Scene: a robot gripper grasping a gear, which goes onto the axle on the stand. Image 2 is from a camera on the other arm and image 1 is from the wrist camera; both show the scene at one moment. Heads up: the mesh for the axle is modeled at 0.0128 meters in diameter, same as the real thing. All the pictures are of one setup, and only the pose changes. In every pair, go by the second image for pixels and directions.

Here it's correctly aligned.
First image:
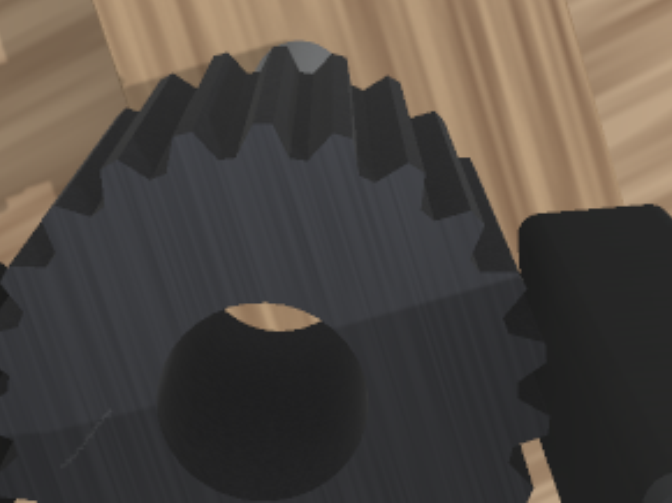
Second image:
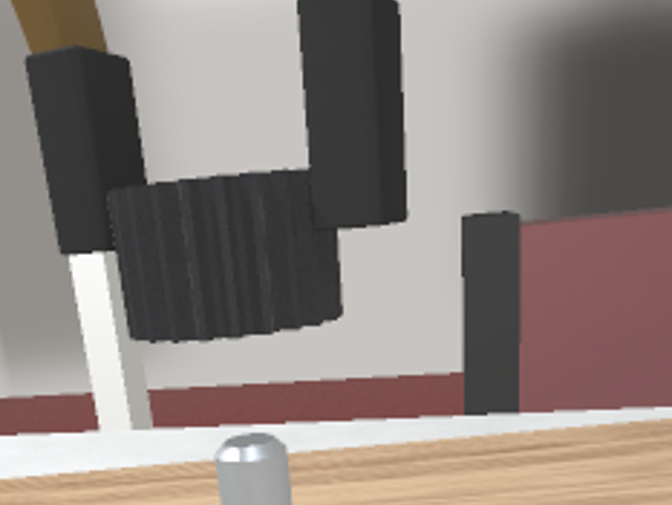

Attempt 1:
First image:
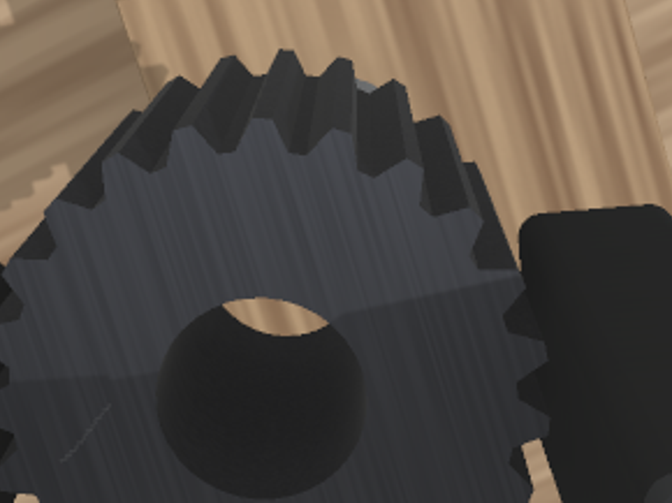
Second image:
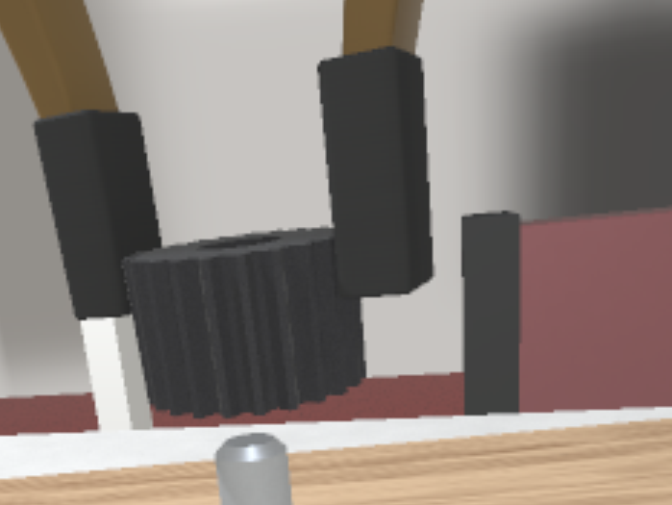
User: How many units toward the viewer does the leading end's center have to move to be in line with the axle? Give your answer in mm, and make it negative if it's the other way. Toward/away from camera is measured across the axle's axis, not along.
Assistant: -6.4
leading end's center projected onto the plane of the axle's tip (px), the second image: (263, 448)

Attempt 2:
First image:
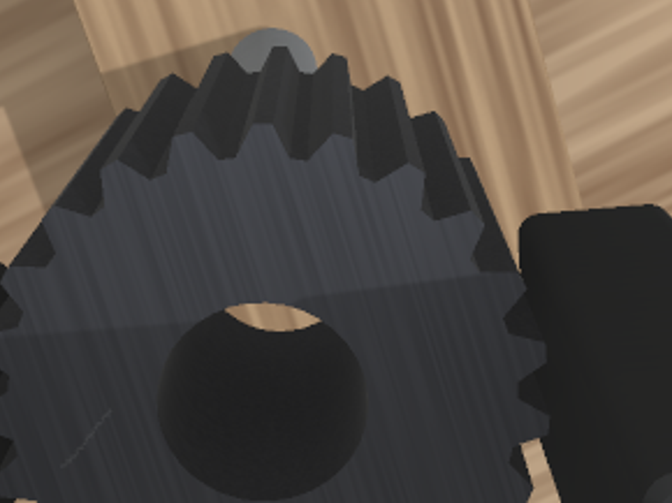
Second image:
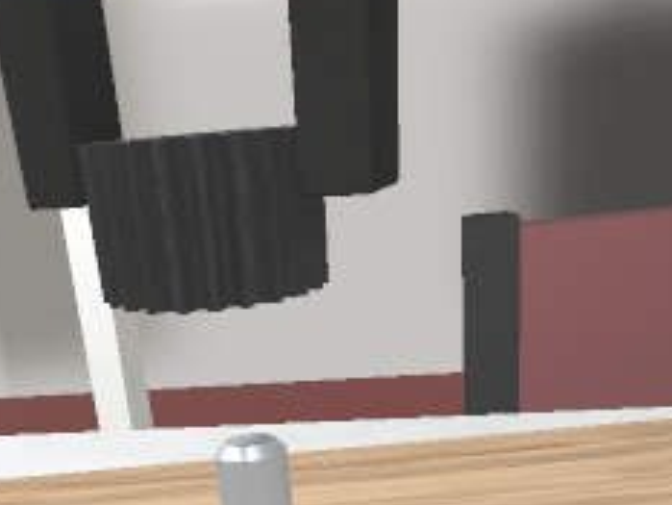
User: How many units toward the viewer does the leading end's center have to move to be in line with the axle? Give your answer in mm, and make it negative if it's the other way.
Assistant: -4.3
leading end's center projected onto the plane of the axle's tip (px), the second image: (235, 447)
